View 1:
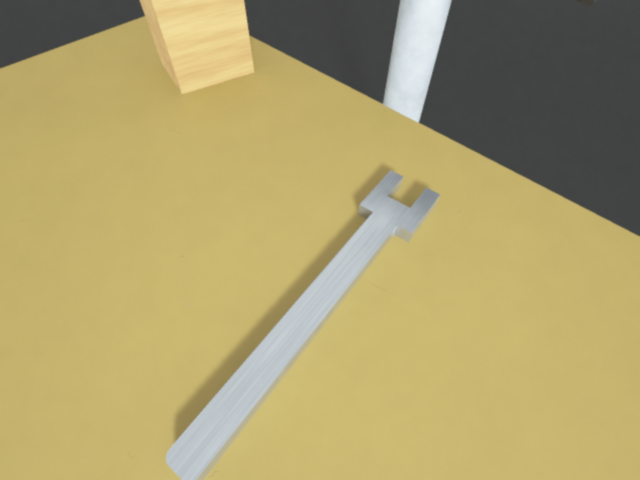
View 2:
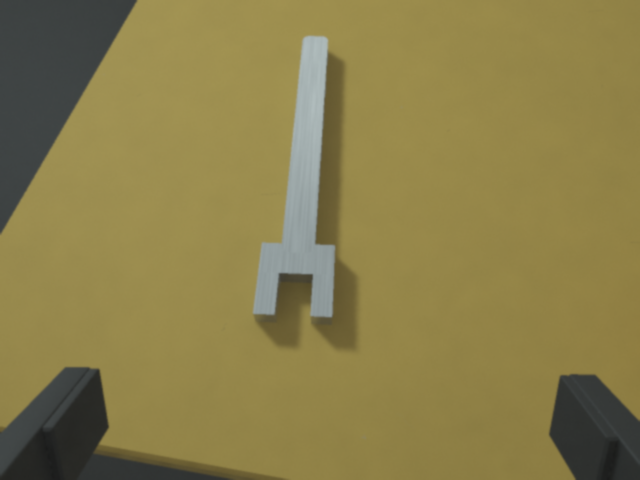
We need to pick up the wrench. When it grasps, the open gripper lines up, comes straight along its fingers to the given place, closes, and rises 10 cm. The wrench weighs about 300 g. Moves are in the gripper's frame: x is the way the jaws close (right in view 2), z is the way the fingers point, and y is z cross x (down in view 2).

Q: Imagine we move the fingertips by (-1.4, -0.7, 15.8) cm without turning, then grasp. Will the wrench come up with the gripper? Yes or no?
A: Yes

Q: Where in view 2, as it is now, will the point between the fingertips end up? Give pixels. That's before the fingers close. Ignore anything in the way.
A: (303, 200)

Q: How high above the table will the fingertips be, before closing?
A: 1.4 cm

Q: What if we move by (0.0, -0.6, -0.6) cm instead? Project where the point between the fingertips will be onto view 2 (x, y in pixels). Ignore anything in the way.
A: (327, 396)

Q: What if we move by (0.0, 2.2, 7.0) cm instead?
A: (328, 333)

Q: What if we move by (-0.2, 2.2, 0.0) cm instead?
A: (317, 476)

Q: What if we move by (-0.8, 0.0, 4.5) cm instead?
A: (303, 311)

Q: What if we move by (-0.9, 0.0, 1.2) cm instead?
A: (291, 370)

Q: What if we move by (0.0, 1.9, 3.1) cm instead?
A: (327, 389)

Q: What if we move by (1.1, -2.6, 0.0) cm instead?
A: (381, 299)
